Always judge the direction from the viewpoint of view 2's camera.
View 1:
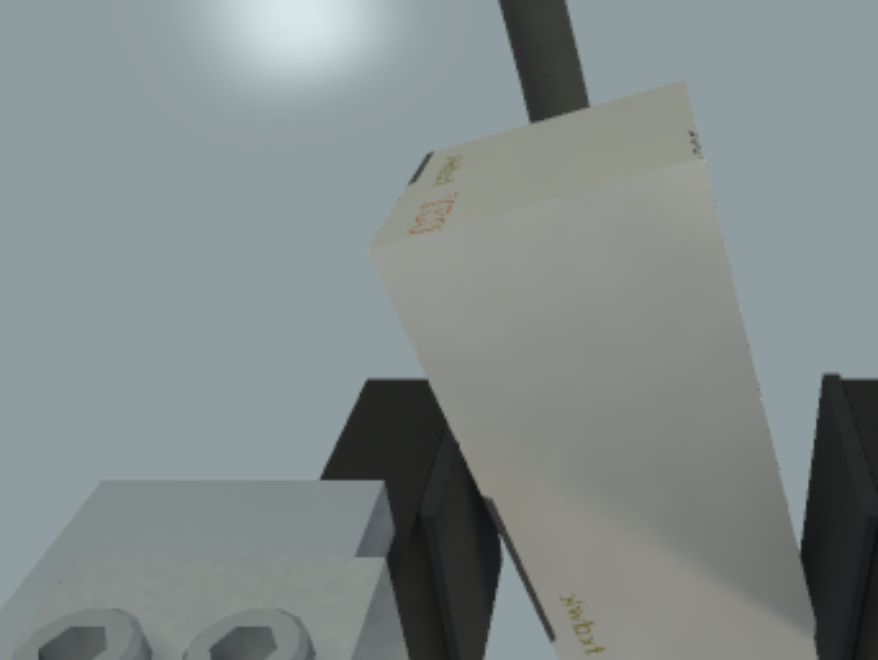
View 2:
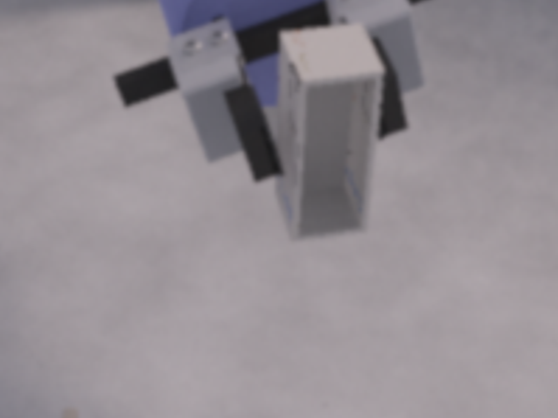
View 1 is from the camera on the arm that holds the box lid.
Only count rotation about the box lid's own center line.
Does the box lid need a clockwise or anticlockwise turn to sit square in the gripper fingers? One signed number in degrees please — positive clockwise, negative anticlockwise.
-15
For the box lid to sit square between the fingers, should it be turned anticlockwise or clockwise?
Anticlockwise
